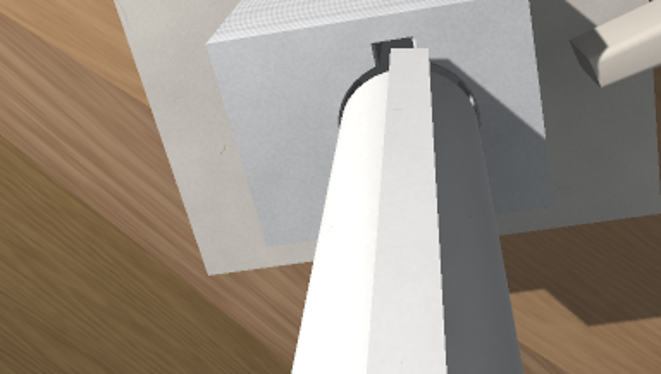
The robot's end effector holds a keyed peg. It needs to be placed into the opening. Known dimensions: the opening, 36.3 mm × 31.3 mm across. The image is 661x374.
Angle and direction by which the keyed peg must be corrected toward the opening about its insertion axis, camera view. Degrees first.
10° counterclockwise
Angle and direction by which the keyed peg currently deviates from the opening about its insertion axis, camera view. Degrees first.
10° clockwise
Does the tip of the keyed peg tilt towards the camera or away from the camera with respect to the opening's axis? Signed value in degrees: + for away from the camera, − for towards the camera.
-2
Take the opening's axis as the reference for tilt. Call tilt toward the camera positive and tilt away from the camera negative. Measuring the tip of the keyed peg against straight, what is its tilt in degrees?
+2°
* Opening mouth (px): [409, 124]
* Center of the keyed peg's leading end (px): [409, 129]
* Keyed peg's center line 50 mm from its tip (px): [408, 333]
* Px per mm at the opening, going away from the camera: 3.8
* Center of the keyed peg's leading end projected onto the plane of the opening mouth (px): [409, 124]
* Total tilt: 2 degrees
